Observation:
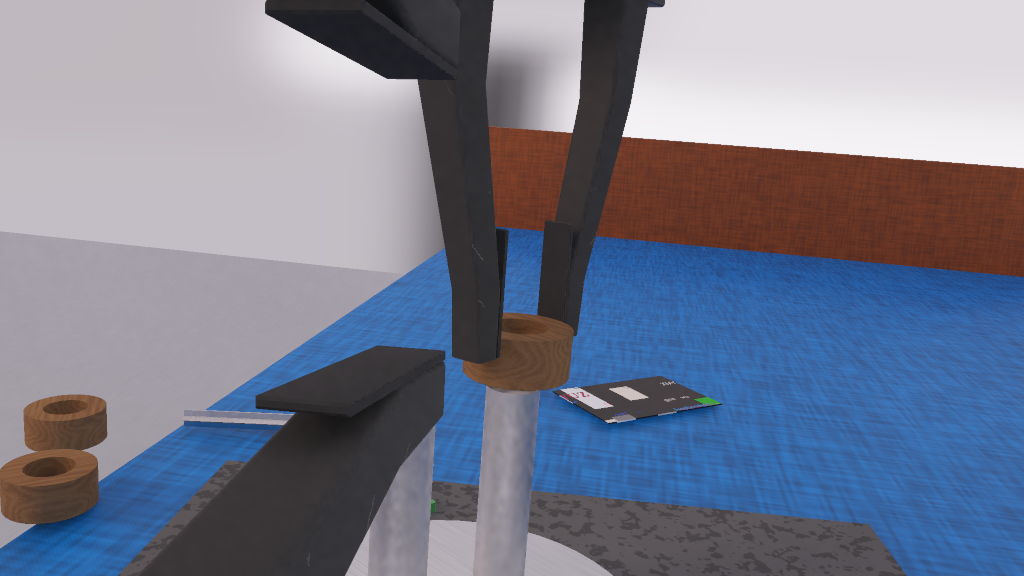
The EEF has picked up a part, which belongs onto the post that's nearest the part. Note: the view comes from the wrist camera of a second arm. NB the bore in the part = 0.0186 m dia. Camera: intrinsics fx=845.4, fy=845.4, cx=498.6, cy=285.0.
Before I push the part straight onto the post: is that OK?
Yes. It's lined up and straight, so guide it straight on.
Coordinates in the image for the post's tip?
(513, 385)
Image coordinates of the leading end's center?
(515, 373)
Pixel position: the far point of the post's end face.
(514, 376)
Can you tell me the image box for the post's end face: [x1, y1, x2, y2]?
[486, 376, 540, 394]
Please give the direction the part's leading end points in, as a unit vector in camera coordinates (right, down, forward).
[-0.08, 0.97, 0.21]
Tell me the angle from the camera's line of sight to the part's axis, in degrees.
72
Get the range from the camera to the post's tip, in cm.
27.2 cm
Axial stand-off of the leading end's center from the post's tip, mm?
4.2 mm
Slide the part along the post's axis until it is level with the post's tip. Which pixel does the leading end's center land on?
(514, 385)
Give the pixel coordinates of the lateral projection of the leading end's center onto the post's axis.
(514, 372)
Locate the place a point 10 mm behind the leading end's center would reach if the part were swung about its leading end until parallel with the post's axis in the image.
(517, 342)
